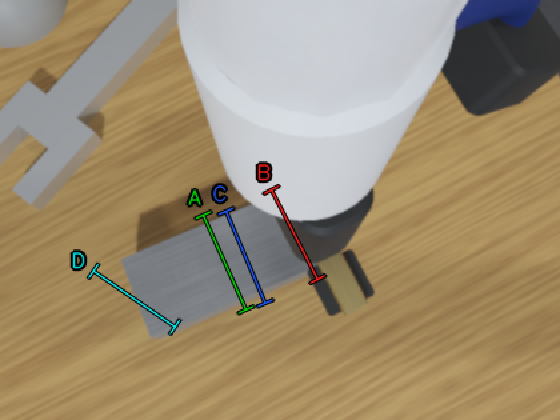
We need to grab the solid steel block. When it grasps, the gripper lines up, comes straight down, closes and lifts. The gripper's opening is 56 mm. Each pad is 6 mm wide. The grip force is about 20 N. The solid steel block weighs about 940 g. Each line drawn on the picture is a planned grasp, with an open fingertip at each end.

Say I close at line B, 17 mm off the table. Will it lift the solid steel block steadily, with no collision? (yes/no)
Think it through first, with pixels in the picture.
Open fingertips: (271, 189) and (317, 279)
Way in: clear.
The fingers overlap it by 10 mm from their tips.
Width at the pads: 44 mm
Once gripped, the pads press on it head-on.
Weight: about 940 g
Center of mass: (226, 264), 41 mm horizontally from the middle of where it's gripped
That's more twist than the pads can resist.
Answer: no
